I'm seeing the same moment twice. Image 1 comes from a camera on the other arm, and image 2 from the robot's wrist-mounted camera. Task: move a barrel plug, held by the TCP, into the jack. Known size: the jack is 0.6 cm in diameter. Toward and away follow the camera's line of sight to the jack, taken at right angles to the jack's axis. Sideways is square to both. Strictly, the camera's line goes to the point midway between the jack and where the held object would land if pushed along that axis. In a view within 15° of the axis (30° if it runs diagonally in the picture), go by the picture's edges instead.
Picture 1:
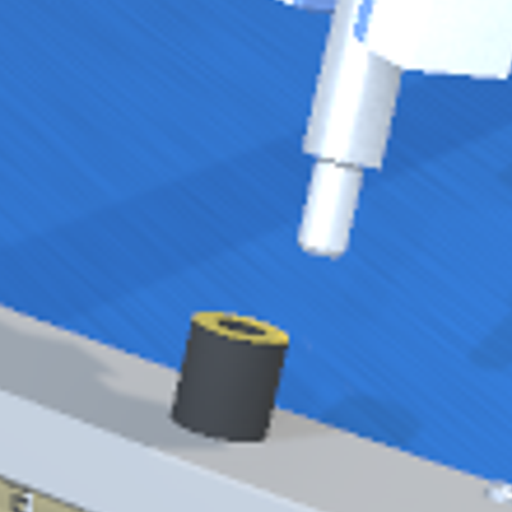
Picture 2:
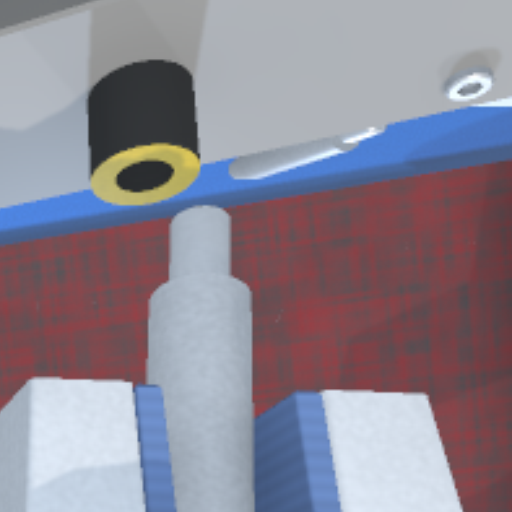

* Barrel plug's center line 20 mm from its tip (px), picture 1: (358,82)
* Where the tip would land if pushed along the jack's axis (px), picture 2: (193,140)

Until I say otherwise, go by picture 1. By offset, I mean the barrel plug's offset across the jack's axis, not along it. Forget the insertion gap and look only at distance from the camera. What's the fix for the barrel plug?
Move it toward the camera.

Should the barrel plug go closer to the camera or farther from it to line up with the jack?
Closer

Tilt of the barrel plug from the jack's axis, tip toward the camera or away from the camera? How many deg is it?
Toward, 7 degrees
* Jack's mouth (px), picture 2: (144,176)
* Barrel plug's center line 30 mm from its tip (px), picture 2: (197,460)
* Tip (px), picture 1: (319,253)
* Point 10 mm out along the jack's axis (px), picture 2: (148,248)
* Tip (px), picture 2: (199,217)
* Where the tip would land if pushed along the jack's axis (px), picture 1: (300,337)
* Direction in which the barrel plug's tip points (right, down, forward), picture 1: [-0.22, 0.97, -0.13]
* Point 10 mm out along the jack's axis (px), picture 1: (260,243)
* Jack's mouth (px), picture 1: (241,327)

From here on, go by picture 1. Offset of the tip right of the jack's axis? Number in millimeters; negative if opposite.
+6.8
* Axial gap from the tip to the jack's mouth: 10.1 mm

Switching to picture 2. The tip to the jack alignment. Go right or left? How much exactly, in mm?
Left, 5.1 mm
